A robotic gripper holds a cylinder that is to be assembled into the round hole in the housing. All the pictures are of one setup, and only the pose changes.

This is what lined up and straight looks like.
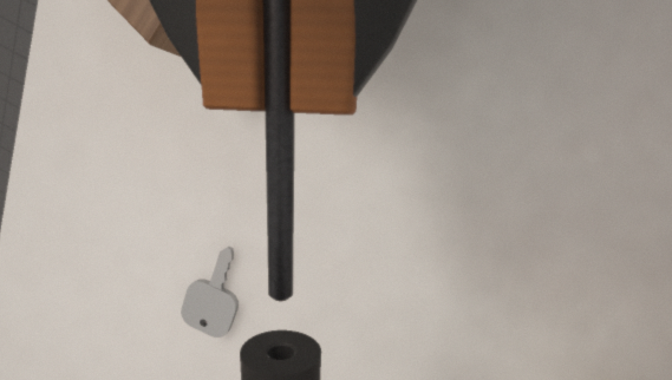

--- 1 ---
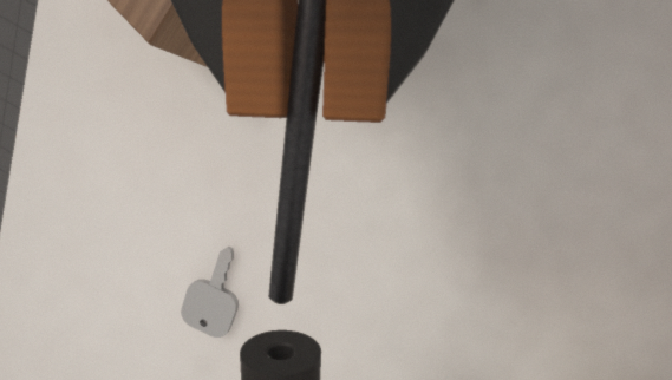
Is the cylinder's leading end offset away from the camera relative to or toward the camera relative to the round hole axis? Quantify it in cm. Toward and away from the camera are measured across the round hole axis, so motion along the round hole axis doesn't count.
0.00 cm

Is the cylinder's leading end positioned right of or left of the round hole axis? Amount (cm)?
Left, 0.01 cm
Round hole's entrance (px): (281, 350)
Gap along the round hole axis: 1.07 cm

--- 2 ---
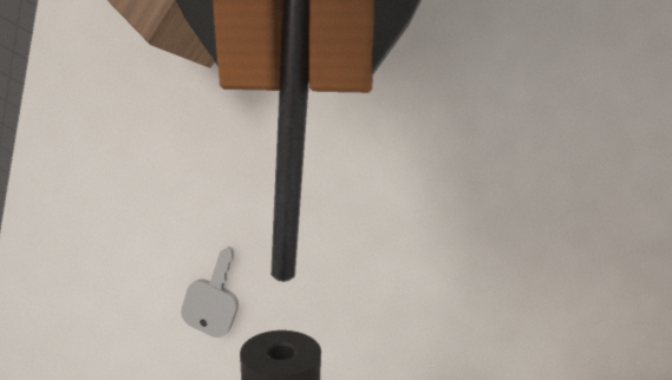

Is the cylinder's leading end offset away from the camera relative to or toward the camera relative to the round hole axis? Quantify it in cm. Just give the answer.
Away, 0.14 cm

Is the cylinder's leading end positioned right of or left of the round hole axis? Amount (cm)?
Right, 0.04 cm
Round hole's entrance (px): (281, 350)
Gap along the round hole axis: 1.44 cm

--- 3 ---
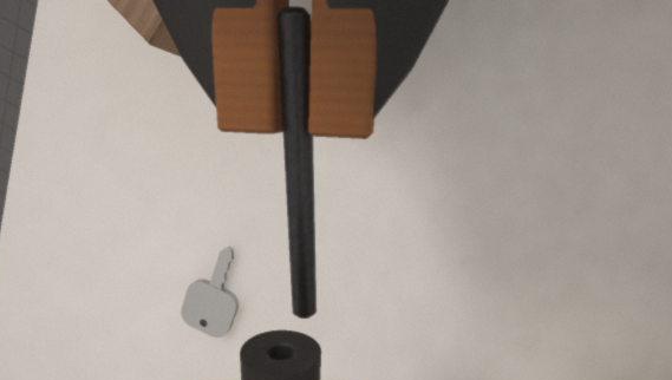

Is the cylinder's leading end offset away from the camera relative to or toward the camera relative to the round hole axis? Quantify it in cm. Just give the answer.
Toward, 0.10 cm

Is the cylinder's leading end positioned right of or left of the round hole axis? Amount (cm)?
Right, 0.43 cm
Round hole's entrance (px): (281, 350)
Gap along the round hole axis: 0.84 cm

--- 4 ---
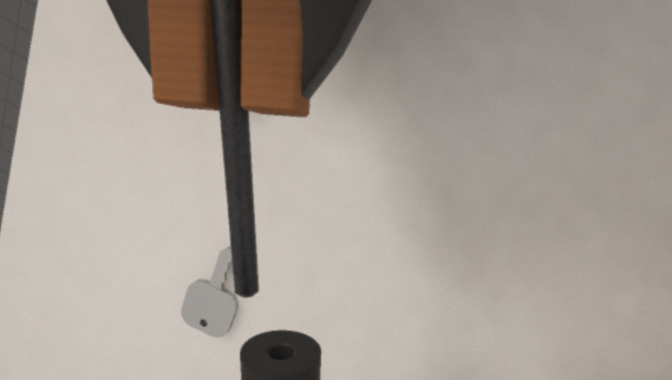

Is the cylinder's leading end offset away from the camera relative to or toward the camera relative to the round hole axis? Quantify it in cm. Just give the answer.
Away, 0.18 cm

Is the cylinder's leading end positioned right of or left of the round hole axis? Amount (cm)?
Left, 0.60 cm
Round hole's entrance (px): (281, 350)
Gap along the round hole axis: 1.12 cm

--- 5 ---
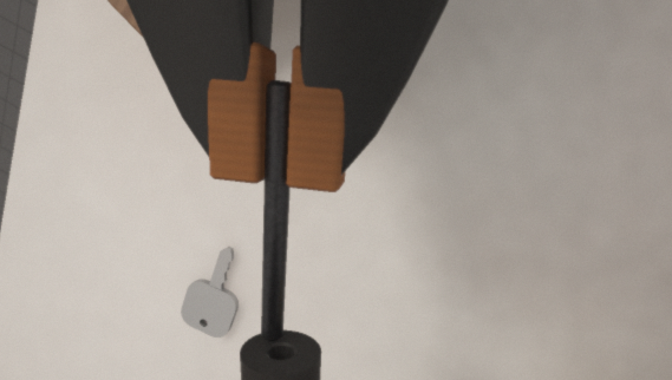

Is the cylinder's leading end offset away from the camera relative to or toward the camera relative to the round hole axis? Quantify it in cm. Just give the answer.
Away, 0.46 cm

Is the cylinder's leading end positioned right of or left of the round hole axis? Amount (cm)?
Left, 0.17 cm
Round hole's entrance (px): (281, 350)
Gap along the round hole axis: 0.02 cm
